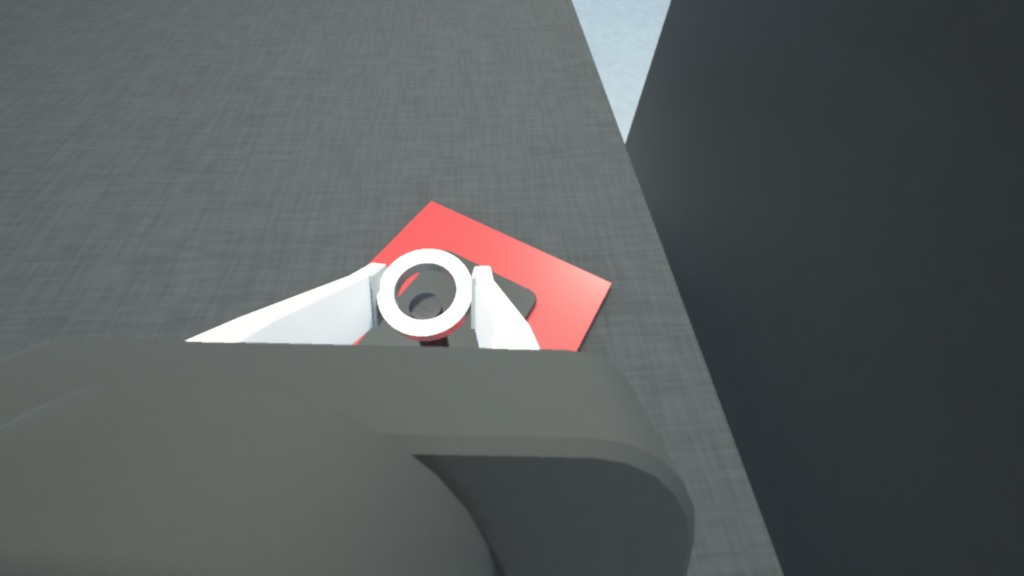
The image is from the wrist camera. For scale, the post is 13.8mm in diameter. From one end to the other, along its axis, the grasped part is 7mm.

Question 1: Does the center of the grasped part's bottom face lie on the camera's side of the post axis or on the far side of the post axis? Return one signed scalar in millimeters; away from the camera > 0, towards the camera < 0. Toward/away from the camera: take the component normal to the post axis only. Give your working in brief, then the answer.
Leading end at (428, 297), post at (425, 306)
Gap along the axis ≈ 11.2 mm
Pushed straight on, it lands at (431, 311)
Its miss has a component of 6.9 px towards the camera
Scale that way ≈ 1.98 px/mm
Offset = 6.9 / 1.98 = 3.5 mm
Answer: -3.5

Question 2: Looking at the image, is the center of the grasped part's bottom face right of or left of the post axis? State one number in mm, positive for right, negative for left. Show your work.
Leading end at (428, 297), post at (425, 306)
Gap along the axis ≈ 11.2 mm
Pushed straight on, it lands at (431, 311)
Its miss has a component of 4.8 px right
Scale that way ≈ 2.39 px/mm
Offset = 4.8 / 2.39 = 2.0 mm
Answer: 2.0

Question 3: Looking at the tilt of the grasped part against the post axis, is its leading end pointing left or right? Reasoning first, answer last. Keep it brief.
Leading end at (428, 297)
10 mm back along its center line: (424, 287)
If it were straight, that would be at (425, 283)
The difference has a component of 2.0 px left
At about 2.67 px/mm, that's 2.0 / 2.67 = 0.7 mm
Its back end leans asin(0.7 / 10) = 4° that way, so its leading end points right
Answer: Right

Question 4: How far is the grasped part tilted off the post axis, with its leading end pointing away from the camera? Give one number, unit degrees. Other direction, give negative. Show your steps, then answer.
Leading end at (428, 297)
10 mm back along its center line: (424, 287)
If it were straight, that would be at (425, 283)
The difference has a component of 3.5 px towards the camera
At about 2.13 px/mm, that's 3.5 / 2.13 = 1.6 mm
Its back end leans asin(1.6 / 10) = 9° that way, so its leading end points away from the camera
Answer: 9
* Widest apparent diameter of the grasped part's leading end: 92 px
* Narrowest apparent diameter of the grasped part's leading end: 82 px
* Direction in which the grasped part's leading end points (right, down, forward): [-0.02, 0.42, 0.91]
